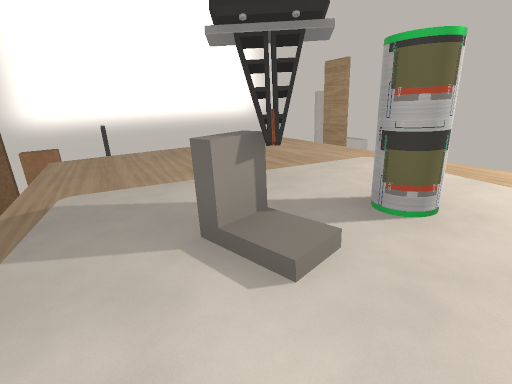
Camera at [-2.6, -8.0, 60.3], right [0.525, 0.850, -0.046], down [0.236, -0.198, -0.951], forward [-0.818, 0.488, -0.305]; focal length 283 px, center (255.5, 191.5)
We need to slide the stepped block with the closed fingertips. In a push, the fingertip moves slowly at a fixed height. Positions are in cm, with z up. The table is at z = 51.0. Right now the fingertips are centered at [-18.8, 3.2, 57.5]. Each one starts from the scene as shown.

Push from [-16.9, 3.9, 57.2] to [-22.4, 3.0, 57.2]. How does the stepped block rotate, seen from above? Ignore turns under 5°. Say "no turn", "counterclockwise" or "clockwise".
counterclockwise

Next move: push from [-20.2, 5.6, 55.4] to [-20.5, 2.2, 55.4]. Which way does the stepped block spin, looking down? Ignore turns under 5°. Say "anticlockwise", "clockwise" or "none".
anticlockwise

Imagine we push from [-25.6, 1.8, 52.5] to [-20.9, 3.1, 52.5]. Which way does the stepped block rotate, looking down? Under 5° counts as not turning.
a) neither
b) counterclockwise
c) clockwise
c
